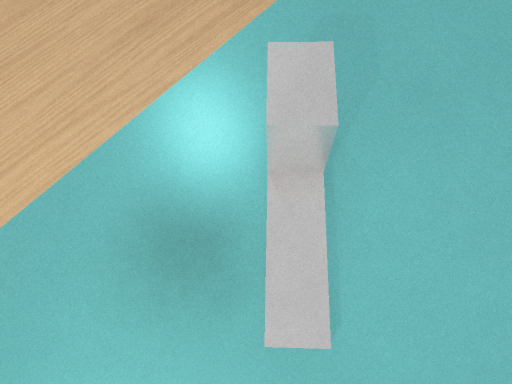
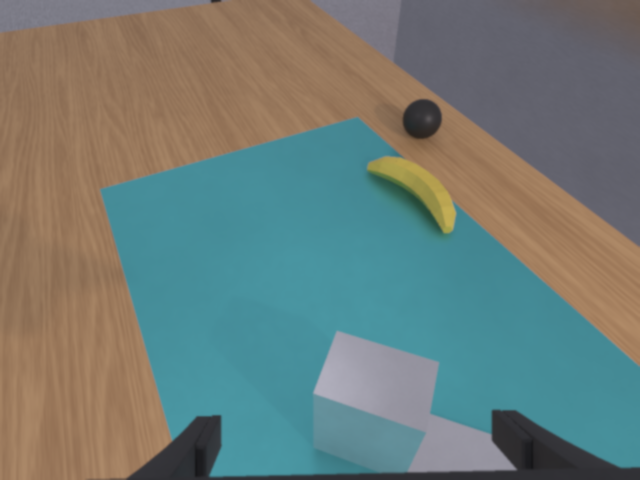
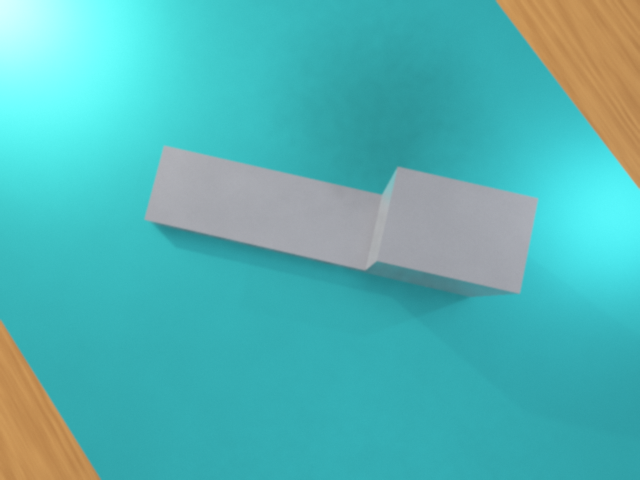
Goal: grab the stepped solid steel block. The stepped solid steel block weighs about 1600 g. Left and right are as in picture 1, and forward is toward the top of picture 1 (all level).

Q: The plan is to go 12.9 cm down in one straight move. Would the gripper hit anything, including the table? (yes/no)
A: no
